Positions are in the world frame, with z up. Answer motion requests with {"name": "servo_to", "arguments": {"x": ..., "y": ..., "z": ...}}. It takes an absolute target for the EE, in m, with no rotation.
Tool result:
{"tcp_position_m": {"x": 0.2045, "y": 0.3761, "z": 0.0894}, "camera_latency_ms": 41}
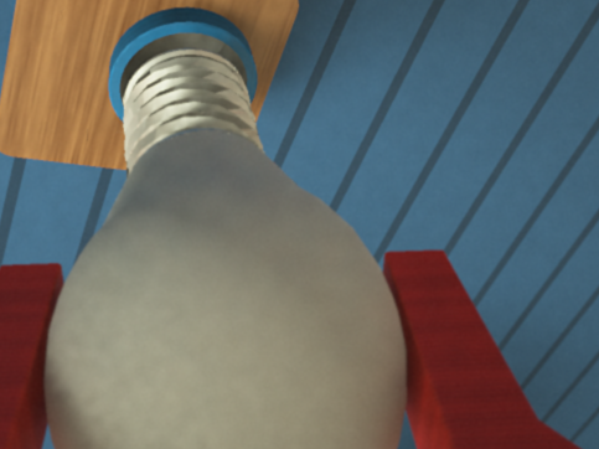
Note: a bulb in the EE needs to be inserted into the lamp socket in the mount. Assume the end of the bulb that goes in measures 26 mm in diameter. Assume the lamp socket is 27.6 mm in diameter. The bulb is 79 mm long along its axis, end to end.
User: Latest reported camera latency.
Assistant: 41 ms
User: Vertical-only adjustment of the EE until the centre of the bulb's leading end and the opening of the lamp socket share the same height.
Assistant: {"name": "servo_to", "arguments": {"x": 0.2045, "y": 0.3761, "z": 0.0858}}
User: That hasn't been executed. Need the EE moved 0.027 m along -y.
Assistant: {"name": "servo_to", "arguments": {"x": 0.2045, "y": 0.3491, "z": 0.0894}}
